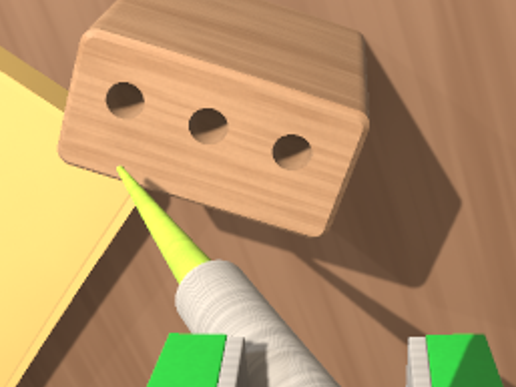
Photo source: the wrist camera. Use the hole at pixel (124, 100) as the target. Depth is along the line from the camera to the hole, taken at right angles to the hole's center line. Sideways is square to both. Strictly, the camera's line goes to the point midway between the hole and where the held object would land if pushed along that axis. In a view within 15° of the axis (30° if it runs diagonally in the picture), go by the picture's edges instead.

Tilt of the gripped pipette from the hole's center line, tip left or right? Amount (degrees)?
24.4° left

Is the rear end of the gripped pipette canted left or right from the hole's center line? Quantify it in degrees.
24.4° right

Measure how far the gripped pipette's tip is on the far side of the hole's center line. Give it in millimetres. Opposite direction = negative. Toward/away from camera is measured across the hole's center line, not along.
+10.0
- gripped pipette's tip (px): (120, 168)
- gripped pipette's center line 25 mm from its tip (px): (159, 223)
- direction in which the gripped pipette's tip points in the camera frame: [-0.50, -0.42, 0.76]
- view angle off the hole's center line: 25.6°

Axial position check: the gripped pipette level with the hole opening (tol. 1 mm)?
no
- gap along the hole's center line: 7.3 mm
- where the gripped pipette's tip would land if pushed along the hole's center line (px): (128, 153)
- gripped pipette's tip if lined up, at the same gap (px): (116, 114)
